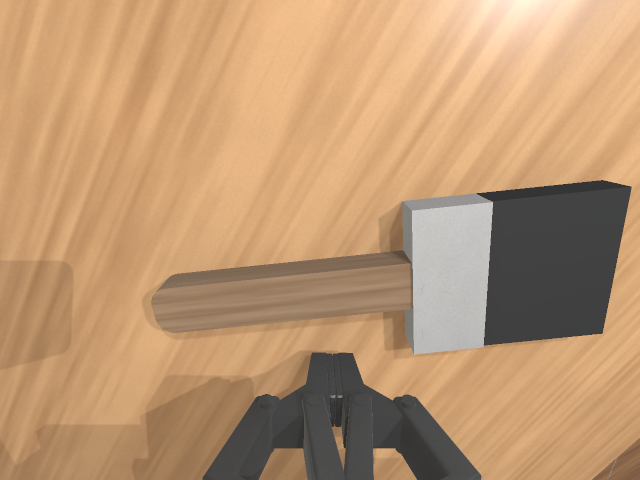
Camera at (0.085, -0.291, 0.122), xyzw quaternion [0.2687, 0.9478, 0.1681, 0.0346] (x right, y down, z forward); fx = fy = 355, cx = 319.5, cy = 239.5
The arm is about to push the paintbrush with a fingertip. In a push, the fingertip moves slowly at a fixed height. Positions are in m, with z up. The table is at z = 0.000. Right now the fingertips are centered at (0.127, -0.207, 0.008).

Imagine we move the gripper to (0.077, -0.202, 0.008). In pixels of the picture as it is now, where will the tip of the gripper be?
(453, 315)

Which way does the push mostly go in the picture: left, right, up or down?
right

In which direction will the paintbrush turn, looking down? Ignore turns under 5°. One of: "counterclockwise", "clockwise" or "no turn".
counterclockwise

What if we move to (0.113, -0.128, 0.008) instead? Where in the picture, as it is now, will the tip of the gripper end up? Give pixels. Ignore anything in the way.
(448, 472)

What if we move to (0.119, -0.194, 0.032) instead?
(378, 430)
